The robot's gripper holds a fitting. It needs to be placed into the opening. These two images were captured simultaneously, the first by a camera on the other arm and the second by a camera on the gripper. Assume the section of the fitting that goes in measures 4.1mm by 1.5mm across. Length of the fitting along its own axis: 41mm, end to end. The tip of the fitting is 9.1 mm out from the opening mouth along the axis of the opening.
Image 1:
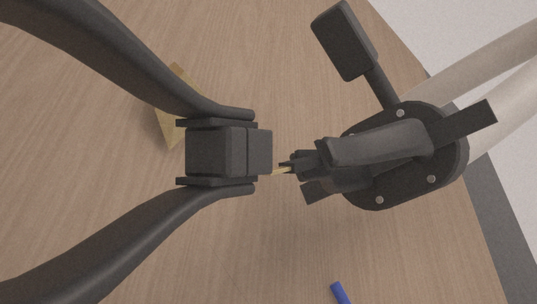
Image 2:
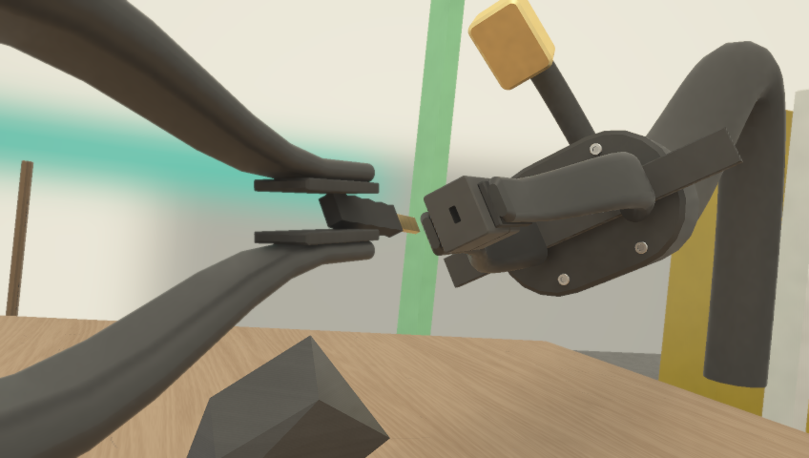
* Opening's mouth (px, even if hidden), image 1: (251, 152)
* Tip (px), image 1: (266, 173)
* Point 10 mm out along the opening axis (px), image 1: (266, 152)
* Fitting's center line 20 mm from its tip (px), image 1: (295, 165)
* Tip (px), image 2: (415, 225)
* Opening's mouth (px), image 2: (454, 214)
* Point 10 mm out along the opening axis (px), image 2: (437, 214)
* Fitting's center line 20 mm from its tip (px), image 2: (378, 218)
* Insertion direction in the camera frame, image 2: [0.49, -0.02, 0.87]
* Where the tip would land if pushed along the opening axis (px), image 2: (431, 225)
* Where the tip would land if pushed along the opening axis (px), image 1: (251, 174)
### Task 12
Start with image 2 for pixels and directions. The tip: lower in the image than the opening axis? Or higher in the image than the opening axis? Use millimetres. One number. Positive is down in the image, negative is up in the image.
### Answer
2.7
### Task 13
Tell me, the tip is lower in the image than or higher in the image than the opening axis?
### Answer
Lower
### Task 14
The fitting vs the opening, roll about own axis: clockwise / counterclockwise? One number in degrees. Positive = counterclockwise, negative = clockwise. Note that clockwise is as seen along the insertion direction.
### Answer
1
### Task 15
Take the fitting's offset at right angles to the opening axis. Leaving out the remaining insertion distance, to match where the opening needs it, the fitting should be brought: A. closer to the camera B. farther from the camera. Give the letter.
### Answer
A
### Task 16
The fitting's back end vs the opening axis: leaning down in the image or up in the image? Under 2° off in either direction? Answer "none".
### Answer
Up
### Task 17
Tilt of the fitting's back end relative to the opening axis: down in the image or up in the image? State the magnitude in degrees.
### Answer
6° up
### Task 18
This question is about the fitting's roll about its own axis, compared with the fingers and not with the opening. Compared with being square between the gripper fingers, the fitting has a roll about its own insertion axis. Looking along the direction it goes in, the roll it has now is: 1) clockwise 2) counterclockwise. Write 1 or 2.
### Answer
2
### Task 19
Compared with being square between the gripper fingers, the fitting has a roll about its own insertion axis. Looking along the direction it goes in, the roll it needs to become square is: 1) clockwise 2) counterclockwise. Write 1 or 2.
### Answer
1
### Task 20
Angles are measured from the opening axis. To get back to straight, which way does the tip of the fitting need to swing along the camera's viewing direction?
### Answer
Toward the camera
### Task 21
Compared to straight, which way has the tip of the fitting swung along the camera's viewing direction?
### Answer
Away from the camera
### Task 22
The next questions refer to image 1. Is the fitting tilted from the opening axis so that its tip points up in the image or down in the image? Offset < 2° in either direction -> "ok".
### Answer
Down
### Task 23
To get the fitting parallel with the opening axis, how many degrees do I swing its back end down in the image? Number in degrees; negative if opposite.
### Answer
6
